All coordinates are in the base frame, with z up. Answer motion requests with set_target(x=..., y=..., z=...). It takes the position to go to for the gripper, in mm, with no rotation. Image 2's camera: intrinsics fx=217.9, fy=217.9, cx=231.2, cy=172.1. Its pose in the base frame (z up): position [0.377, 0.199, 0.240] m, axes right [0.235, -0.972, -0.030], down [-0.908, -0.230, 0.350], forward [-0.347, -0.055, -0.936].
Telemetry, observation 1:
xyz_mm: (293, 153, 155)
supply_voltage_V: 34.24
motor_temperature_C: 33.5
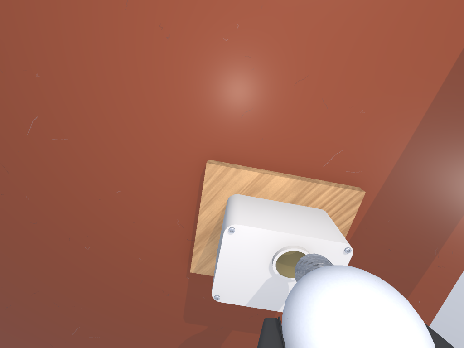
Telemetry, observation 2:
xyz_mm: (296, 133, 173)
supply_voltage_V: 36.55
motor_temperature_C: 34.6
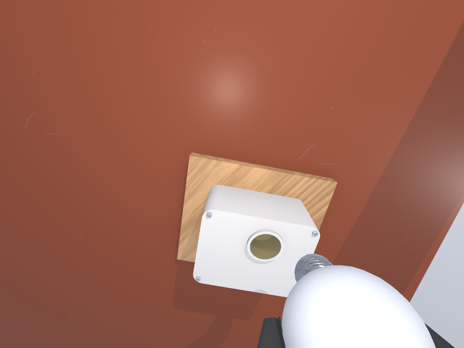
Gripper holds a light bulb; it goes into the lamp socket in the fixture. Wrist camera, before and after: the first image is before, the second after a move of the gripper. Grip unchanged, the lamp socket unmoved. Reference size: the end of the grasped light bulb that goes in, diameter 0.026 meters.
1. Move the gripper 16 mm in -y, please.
set_target(x=296, y=117, z=173)
